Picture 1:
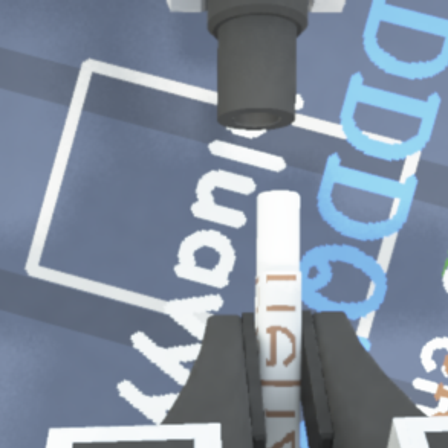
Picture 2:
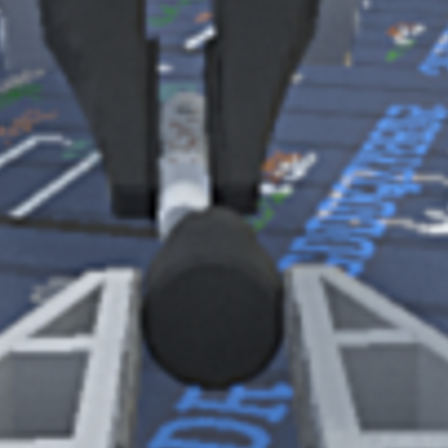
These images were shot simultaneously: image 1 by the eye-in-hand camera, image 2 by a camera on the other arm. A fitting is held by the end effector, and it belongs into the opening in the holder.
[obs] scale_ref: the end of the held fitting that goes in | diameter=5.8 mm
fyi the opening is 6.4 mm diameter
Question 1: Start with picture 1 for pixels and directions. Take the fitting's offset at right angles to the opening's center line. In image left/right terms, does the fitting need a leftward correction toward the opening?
Yes
